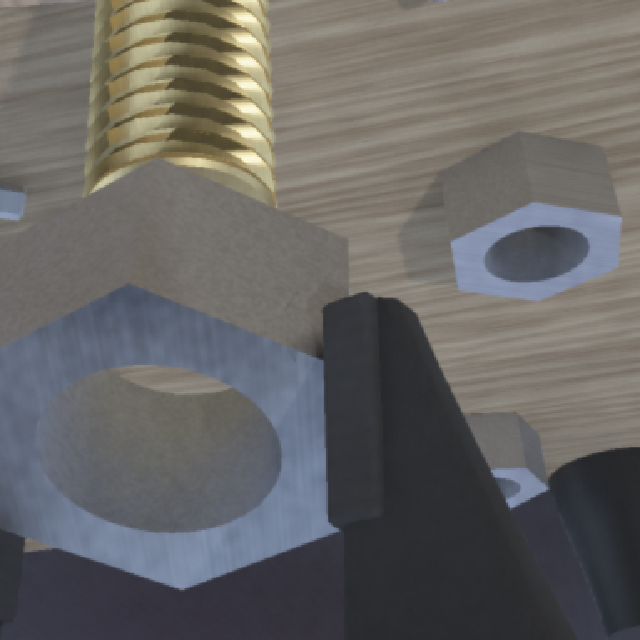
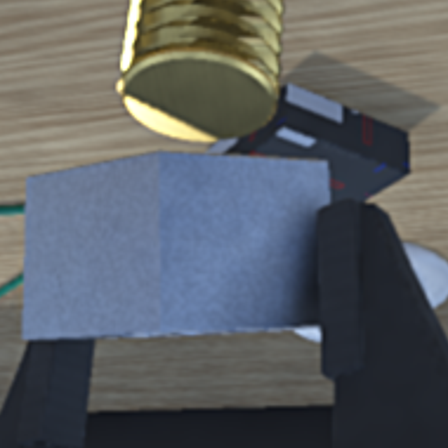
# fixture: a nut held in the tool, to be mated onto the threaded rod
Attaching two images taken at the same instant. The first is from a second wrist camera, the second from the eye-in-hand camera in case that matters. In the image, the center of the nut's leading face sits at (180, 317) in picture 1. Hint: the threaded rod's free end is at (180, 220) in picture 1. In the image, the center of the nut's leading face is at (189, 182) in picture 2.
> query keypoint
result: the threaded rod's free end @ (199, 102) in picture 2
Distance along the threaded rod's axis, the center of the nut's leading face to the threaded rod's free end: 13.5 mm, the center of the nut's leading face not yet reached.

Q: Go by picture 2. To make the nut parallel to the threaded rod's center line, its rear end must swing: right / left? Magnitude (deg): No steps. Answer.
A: 7° left
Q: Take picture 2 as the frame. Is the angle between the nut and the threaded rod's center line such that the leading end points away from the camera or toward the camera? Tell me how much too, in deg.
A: 18° toward
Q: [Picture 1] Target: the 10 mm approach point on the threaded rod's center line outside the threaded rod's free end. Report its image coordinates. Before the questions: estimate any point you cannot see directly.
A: (180, 291)
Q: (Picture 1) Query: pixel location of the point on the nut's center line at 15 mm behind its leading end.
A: (165, 414)
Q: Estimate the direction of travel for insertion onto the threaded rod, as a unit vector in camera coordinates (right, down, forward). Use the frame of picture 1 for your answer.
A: [-0.04, -0.82, 0.57]
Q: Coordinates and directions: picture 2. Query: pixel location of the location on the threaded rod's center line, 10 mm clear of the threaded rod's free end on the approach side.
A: (192, 161)
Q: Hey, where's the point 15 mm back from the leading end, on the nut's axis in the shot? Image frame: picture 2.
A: (191, 292)
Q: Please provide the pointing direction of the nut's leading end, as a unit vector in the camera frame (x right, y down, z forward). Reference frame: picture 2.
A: [-0.04, -0.97, 0.22]
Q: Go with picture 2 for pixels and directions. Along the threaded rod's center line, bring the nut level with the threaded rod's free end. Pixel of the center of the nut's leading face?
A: (198, 102)
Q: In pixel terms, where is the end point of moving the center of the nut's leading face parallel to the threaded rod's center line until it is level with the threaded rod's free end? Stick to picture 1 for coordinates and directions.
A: (181, 220)
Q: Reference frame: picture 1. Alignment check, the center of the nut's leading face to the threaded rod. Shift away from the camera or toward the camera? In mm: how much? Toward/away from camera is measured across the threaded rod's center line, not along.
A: 0.1 mm toward
